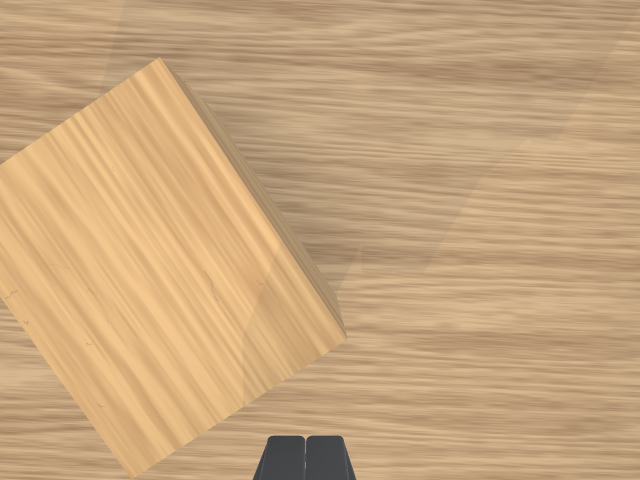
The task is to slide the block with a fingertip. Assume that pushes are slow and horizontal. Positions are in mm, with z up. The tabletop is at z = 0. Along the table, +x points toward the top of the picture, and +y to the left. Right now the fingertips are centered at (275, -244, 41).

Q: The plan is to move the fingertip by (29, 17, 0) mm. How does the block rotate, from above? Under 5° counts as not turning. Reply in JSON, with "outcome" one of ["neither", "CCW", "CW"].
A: {"outcome": "neither"}

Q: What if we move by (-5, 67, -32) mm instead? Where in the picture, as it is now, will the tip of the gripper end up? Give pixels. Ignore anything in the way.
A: (93, 434)

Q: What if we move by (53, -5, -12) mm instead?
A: (324, 256)

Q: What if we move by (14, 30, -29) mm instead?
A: (207, 379)

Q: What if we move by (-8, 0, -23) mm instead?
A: (307, 460)

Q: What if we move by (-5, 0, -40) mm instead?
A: (307, 423)
